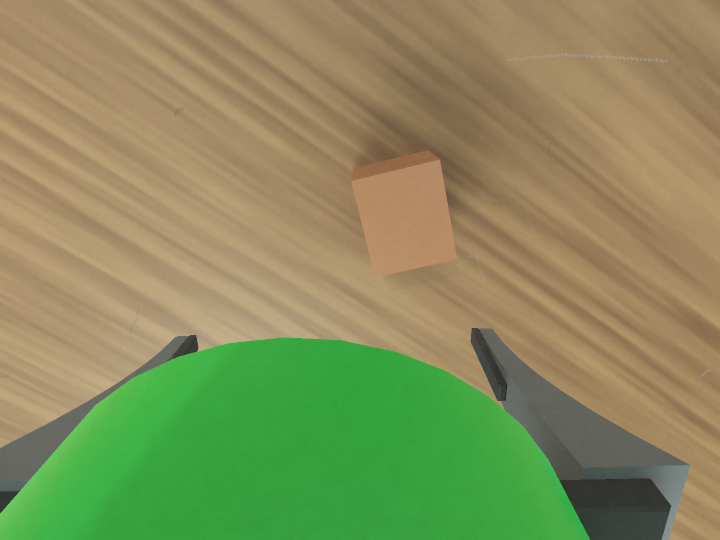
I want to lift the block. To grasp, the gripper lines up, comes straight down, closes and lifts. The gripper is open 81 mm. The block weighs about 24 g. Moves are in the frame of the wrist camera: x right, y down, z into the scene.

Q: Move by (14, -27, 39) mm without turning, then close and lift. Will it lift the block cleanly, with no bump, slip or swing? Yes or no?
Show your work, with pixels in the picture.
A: Open fingertips: (270, 256) and (480, 250)
Their height above the table: 6 mm
Way in: clear.
The fingers overlap it by 23 mm from their tips.
They only catch its edge, so the first finger pushes it aside.
Answer: No
